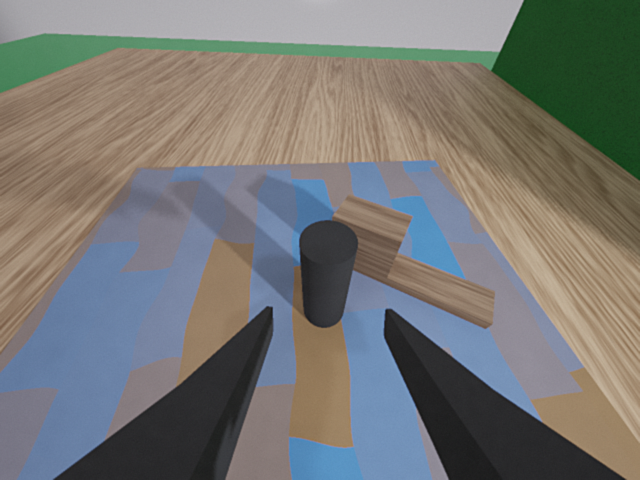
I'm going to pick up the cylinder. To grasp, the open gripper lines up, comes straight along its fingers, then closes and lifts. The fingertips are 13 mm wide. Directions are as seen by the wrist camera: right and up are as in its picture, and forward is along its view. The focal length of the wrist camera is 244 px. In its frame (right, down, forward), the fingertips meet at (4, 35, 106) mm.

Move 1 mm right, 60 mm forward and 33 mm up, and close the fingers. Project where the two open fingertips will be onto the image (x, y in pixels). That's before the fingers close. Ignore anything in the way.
(291, 242) and (362, 244)

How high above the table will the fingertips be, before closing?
78 mm

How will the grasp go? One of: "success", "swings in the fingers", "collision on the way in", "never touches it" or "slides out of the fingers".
success

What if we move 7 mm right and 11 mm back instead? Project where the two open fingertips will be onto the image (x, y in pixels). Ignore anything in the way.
(286, 329) and (410, 331)

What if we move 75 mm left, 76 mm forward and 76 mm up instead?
(191, 184) and (256, 185)

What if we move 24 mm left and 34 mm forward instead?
(241, 300) and (325, 302)

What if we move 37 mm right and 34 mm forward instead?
(350, 300) and (433, 301)

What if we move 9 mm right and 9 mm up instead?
(293, 299) and (404, 301)

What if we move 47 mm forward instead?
(287, 295) and (364, 296)

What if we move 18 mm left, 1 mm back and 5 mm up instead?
(230, 309) and (342, 311)

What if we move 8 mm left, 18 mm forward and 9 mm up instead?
(264, 289) and (359, 291)
